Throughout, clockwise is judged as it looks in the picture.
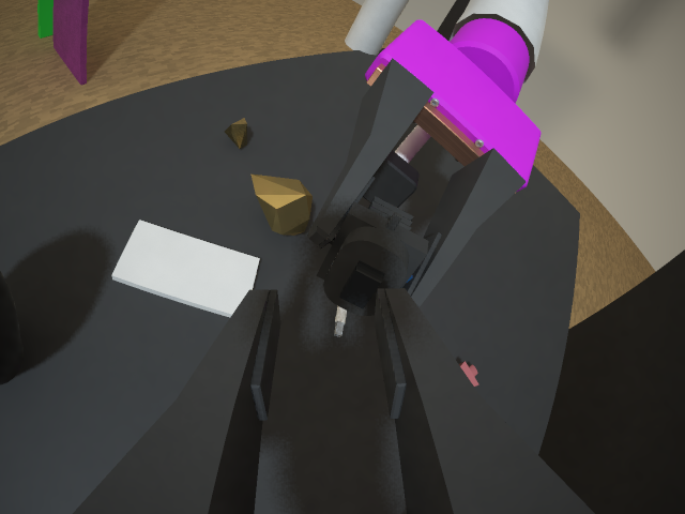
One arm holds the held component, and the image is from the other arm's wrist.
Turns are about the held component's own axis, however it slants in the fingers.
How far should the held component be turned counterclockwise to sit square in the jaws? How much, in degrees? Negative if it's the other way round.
-13
